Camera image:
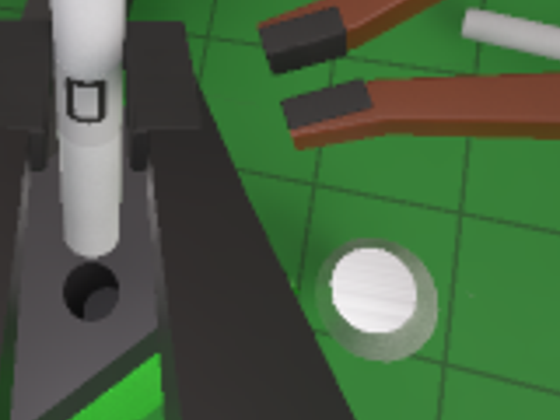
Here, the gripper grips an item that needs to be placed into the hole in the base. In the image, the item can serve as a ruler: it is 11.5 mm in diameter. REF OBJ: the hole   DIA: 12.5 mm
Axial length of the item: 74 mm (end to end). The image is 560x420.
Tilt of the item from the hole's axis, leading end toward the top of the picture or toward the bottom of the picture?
down
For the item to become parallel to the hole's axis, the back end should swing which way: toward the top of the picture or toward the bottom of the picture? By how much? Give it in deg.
down, 19°
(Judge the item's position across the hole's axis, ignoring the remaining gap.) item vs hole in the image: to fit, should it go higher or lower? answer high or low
low
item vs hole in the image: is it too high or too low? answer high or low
high
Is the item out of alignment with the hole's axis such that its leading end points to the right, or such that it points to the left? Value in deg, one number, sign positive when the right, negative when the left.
-7
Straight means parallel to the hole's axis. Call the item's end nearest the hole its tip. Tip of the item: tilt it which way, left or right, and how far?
7° to the right
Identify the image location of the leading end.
x=91, y=234
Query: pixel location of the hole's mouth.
x=91, y=291
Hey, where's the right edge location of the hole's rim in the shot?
x=119, y=290
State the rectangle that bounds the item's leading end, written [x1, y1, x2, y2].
[66, 213, 116, 257]
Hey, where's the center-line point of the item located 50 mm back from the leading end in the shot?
x=88, y=72
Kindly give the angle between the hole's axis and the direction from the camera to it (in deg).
12°
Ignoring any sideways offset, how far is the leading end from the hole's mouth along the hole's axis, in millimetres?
Hard to tell when looking along the axis: roughly 9 to 30 mm. A side view would settle it.
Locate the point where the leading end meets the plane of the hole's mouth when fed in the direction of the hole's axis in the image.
x=100, y=250
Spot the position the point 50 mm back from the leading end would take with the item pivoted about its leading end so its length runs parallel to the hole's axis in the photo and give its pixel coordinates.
x=51, y=164
